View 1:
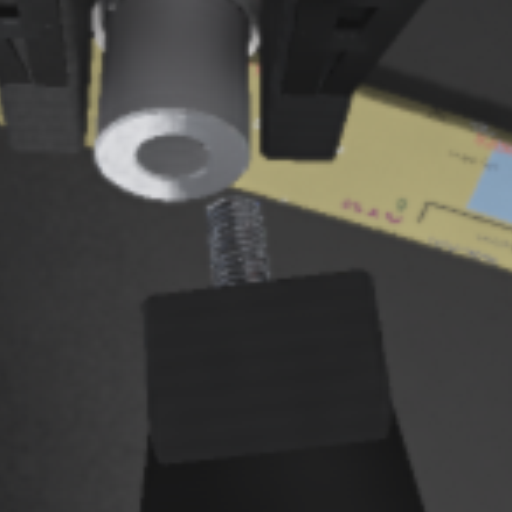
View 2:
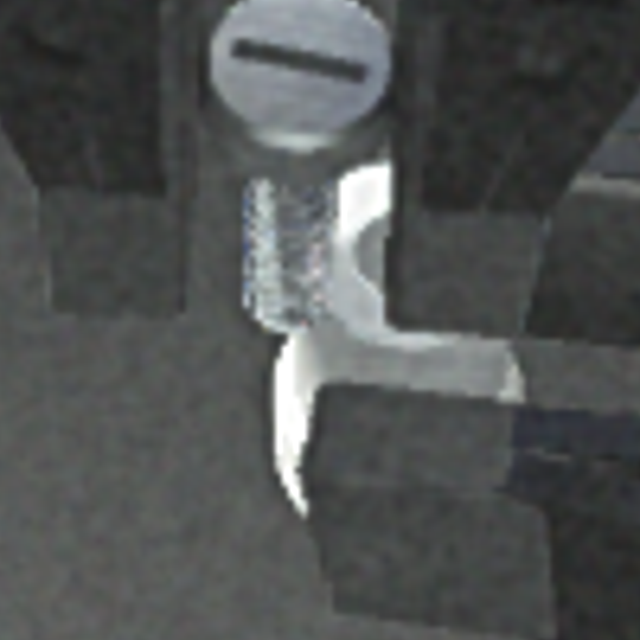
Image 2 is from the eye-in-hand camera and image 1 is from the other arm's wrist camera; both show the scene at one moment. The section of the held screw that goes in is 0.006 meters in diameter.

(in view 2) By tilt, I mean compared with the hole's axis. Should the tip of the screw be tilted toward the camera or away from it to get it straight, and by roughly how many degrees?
Toward the camera, 5°

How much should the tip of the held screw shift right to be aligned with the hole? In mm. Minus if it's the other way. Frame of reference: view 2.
8.2

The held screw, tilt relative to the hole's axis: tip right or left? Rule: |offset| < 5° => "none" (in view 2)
none

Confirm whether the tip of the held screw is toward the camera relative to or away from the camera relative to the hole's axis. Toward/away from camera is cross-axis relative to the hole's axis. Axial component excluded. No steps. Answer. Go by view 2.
toward

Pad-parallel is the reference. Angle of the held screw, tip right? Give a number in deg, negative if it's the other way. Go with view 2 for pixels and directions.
0
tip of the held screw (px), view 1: [234, 211]
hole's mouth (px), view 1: [172, 158]
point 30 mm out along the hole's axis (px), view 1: [162, 427]
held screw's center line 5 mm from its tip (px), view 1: [238, 249]
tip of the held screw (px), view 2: [286, 297]
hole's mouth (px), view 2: [407, 249]
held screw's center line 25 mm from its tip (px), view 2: [298, 88]
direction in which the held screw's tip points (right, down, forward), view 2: [-0.02, 0.31, 0.95]
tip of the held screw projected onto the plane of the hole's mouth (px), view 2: [286, 309]
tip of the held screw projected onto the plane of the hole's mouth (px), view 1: [234, 199]
